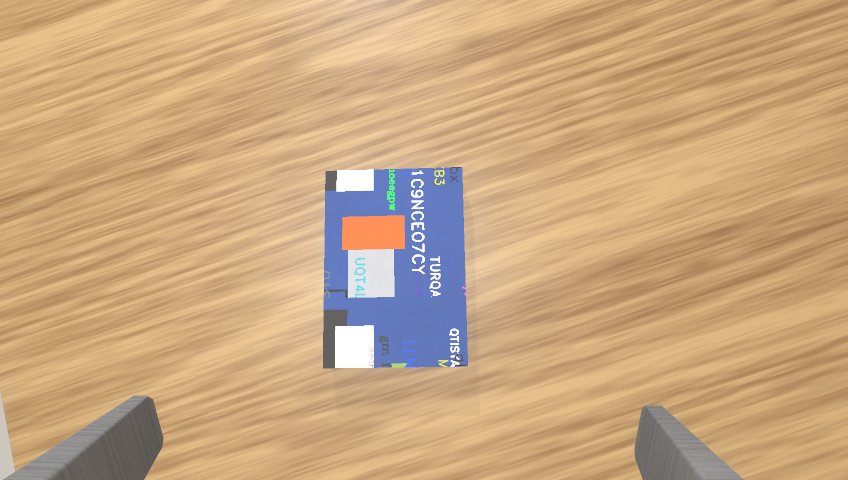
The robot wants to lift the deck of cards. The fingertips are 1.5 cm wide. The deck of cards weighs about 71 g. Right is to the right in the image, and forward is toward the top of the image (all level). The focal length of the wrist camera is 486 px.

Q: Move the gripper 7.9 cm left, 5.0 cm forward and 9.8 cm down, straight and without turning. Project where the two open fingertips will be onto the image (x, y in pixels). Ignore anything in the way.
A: [124, 256] and [364, 257]

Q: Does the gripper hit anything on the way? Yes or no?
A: Yes

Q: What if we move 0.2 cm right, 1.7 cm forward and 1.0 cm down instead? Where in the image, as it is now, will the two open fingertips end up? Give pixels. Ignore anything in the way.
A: [194, 341] and [626, 346]

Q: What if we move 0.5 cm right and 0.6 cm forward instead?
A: [183, 392] and [660, 400]

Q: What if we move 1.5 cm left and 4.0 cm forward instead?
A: [110, 249] and [560, 251]

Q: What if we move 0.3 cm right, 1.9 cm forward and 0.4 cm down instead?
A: [185, 335] and [638, 341]
